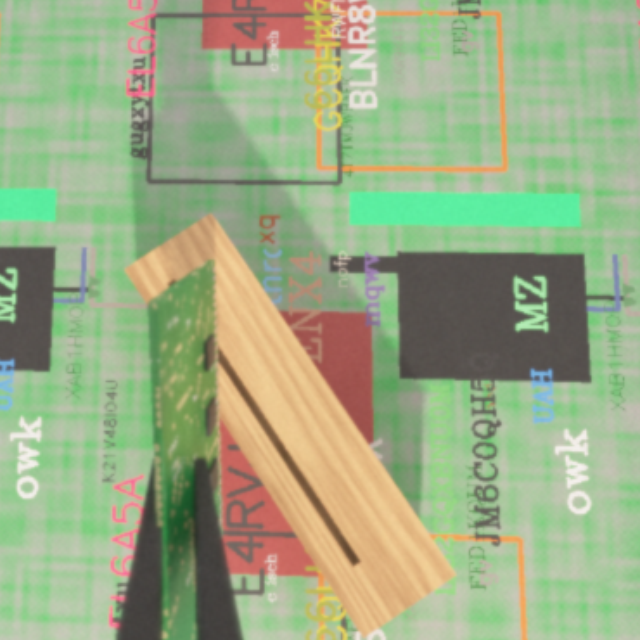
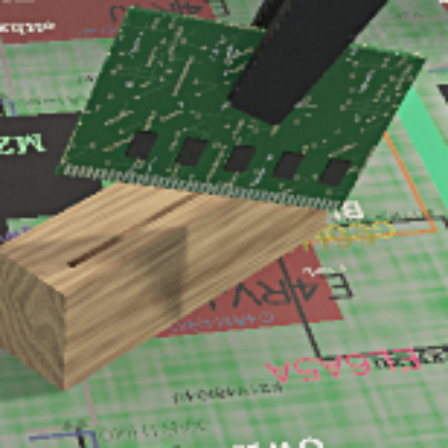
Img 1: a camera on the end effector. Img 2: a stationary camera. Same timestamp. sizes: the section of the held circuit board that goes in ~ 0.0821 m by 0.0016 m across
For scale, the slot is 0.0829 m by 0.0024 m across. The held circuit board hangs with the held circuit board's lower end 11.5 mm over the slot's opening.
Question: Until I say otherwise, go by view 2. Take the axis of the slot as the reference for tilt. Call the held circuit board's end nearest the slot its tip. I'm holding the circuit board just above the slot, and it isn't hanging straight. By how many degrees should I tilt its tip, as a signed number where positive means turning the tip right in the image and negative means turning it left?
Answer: 18°
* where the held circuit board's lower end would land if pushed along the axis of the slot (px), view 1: (216, 430)
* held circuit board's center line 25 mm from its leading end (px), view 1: (197, 475)
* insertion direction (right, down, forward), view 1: [0.04, 0.14, 0.99]
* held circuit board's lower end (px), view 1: (216, 433)
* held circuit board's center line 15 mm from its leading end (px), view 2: (222, 151)

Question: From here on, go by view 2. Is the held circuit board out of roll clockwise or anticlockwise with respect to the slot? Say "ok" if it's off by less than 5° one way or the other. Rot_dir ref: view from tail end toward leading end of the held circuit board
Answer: clockwise
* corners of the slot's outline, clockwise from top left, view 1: (169, 287), (177, 282), (358, 557), (350, 563)
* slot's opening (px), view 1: (261, 418)

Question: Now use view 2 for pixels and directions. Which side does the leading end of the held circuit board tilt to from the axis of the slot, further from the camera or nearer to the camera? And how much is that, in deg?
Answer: 5° further

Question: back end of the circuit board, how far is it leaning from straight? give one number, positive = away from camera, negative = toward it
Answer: -5°

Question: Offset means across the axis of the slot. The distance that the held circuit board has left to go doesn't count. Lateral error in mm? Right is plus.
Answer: 6 mm

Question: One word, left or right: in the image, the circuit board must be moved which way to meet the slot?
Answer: left
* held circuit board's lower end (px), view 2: (201, 191)
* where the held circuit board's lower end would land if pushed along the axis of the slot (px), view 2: (199, 226)
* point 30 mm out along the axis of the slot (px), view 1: (270, 424)
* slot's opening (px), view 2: (179, 203)

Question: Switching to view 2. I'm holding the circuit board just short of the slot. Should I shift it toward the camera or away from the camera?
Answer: I should shift it away from the camera.
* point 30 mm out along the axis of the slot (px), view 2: (185, 112)
